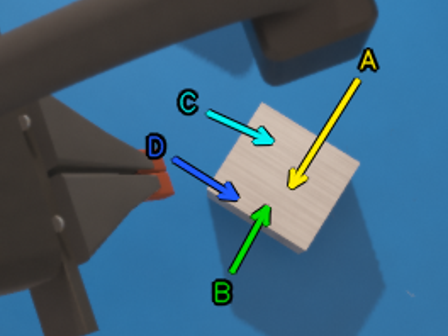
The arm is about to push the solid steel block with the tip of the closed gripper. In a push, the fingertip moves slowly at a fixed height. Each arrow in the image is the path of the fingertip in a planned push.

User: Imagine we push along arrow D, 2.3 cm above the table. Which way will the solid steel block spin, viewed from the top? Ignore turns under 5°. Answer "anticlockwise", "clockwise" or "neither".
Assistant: anticlockwise

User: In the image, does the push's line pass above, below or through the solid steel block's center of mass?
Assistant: Below it

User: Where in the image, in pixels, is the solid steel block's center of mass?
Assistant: [280, 180]

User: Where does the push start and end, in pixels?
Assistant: From [175, 159] to [235, 197]
